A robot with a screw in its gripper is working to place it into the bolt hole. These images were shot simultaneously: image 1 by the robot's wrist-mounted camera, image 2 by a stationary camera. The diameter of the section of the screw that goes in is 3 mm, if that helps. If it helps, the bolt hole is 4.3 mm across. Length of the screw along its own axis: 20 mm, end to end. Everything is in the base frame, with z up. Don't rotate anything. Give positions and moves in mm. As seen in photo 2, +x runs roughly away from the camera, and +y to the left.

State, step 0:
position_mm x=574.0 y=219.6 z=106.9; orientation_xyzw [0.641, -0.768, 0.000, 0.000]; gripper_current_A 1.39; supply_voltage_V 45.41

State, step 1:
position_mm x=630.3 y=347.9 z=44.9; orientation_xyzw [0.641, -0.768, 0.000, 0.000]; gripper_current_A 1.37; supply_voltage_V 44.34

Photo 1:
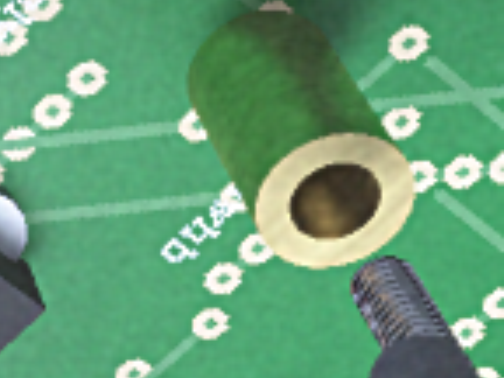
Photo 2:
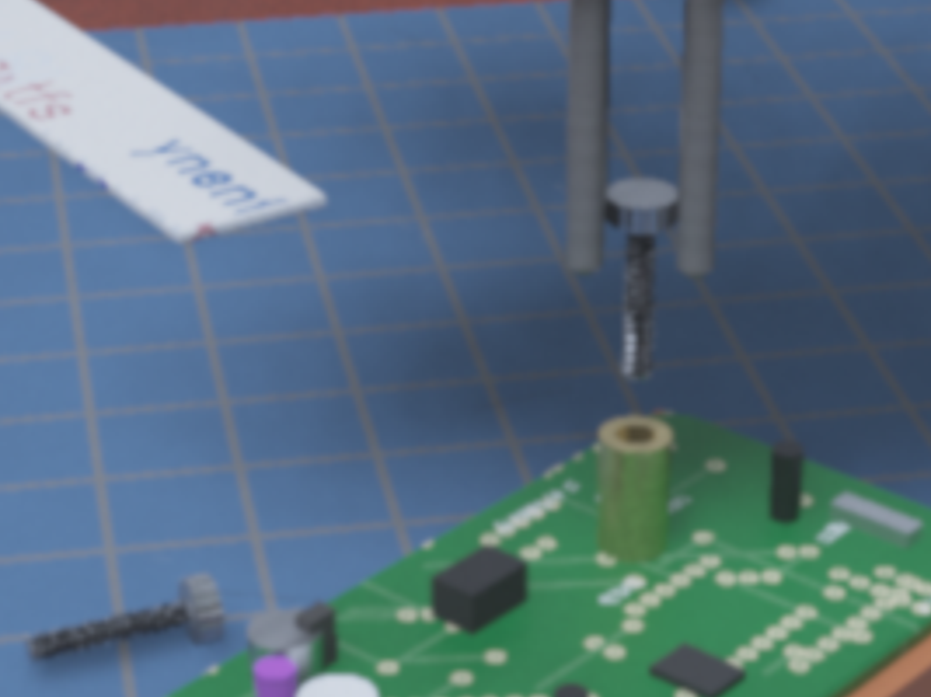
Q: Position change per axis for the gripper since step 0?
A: x=56.3 y=128.3 z=-62.0
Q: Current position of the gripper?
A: x=630.3 y=347.9 z=44.9
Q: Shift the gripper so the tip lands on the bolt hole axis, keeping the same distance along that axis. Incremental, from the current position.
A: x=0.1 y=0.0 z=0.0
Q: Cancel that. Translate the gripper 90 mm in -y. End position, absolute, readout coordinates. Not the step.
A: x=630.3 y=257.9 z=44.9
